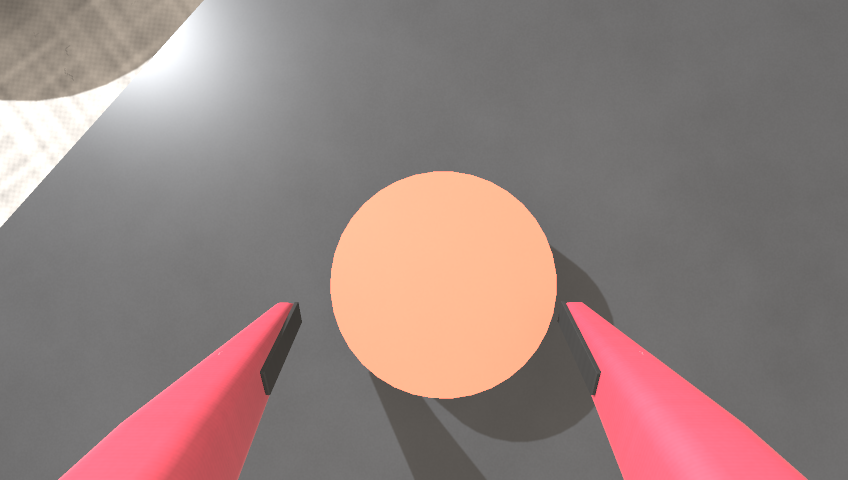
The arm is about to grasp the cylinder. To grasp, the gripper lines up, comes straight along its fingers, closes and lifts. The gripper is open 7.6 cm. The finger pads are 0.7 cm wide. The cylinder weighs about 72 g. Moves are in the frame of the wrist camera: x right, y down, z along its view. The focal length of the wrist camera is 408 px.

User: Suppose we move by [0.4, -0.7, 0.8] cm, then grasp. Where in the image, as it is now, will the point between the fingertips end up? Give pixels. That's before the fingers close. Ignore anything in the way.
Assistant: [441, 286]

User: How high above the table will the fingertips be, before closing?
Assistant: 1.5 cm

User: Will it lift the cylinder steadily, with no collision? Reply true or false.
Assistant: true

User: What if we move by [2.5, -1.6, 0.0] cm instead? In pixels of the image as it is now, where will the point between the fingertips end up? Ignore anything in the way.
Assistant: [515, 257]
